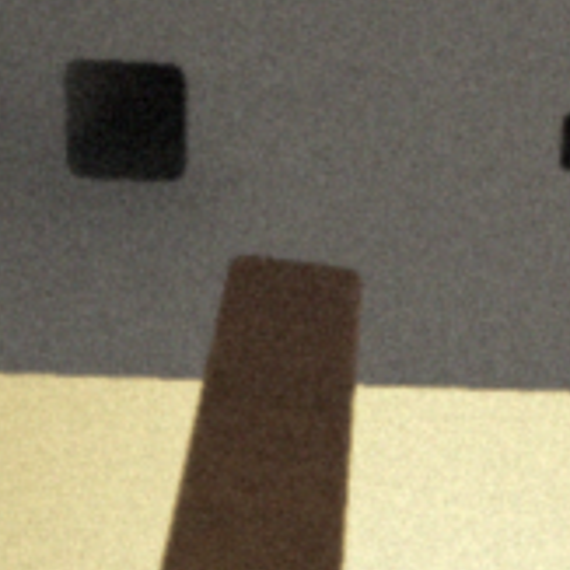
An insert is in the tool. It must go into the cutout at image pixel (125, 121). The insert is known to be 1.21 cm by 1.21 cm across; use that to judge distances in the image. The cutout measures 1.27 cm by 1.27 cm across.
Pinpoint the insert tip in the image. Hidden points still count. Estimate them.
(291, 320)
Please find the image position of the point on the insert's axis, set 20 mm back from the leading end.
(276, 424)
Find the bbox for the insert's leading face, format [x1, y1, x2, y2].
[224, 255, 359, 382]
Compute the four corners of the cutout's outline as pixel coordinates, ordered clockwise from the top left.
(62, 57), (186, 63), (186, 183), (67, 178)
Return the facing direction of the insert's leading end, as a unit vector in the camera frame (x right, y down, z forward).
[-0.01, -0.53, 0.85]
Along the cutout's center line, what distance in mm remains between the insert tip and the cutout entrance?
34.2 mm
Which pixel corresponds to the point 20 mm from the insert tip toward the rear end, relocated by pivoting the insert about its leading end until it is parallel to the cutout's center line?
(286, 405)
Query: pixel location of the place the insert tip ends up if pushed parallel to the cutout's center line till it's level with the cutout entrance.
(297, 212)
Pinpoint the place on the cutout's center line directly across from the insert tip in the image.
(85, 215)
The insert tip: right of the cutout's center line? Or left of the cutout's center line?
right
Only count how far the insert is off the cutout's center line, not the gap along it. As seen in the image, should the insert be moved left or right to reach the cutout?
Left
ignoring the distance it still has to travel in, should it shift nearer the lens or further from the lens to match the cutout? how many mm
nearer the lens, 4.9 mm
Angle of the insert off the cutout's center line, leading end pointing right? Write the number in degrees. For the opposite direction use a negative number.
1
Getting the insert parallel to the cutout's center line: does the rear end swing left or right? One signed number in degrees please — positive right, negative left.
1
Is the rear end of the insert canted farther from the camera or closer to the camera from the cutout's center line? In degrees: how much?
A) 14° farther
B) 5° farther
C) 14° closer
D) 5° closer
B
